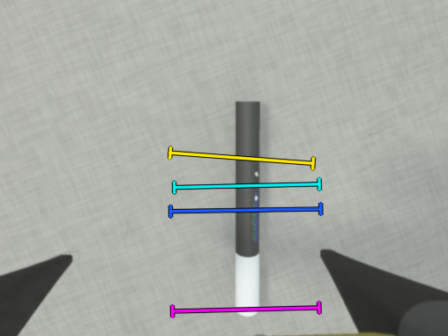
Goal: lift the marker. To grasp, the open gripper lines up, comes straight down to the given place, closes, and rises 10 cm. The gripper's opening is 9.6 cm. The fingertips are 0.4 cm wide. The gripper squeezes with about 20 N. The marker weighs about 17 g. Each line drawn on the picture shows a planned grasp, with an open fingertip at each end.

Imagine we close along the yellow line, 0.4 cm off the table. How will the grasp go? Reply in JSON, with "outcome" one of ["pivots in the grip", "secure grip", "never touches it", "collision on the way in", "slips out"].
{"outcome": "secure grip"}
